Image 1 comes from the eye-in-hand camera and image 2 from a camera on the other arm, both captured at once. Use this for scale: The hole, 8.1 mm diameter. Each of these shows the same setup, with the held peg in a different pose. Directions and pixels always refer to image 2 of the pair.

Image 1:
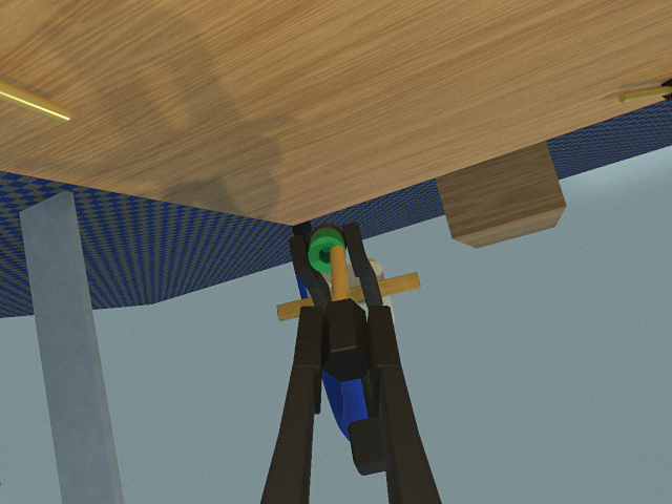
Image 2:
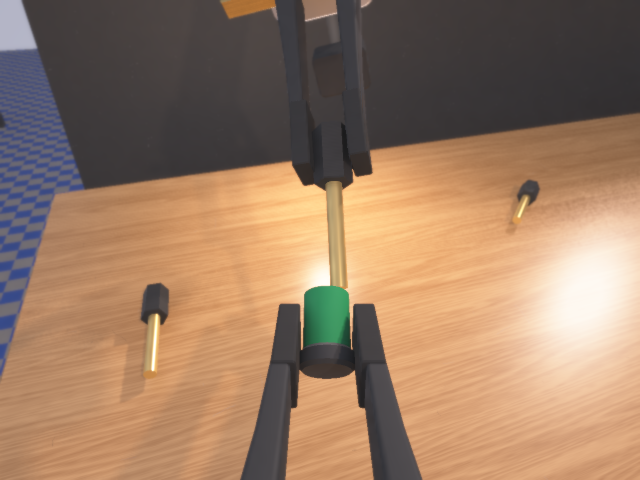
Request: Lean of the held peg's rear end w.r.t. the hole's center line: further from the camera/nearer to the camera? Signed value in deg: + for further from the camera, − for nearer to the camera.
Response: -17

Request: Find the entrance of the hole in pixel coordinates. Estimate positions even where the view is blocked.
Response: (326, 295)

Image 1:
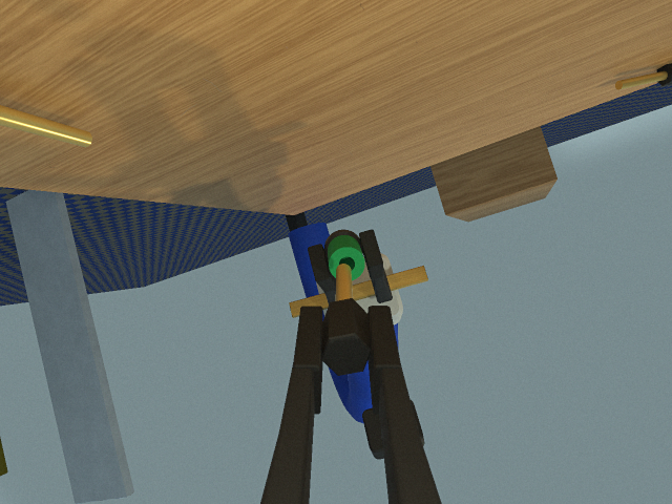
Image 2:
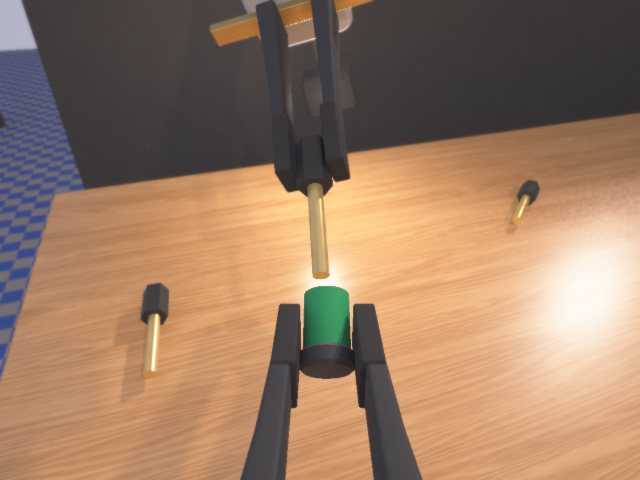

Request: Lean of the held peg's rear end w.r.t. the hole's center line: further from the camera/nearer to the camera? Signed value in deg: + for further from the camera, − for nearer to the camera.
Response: -2

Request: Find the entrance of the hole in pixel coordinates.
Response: (326, 295)

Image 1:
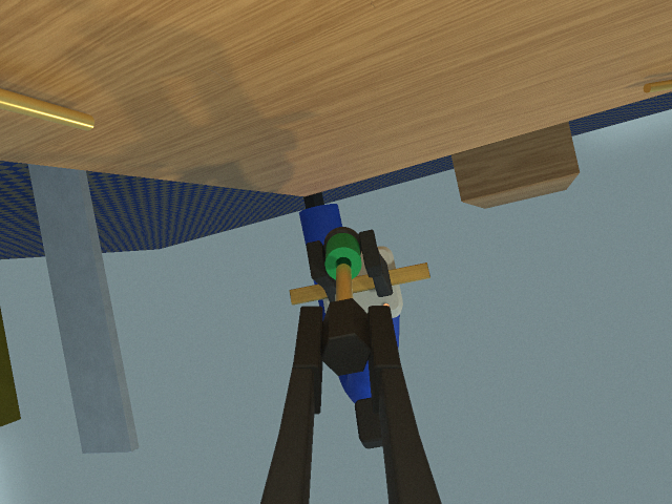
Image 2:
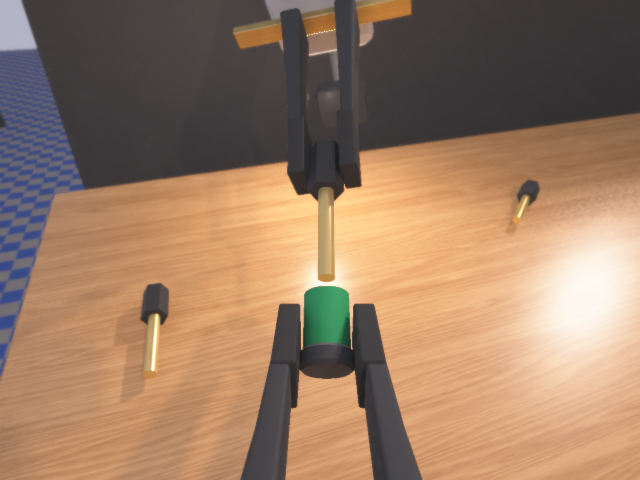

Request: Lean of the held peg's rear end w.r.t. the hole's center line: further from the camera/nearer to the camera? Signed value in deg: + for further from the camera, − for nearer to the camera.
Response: 0

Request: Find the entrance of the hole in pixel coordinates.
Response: (326, 295)
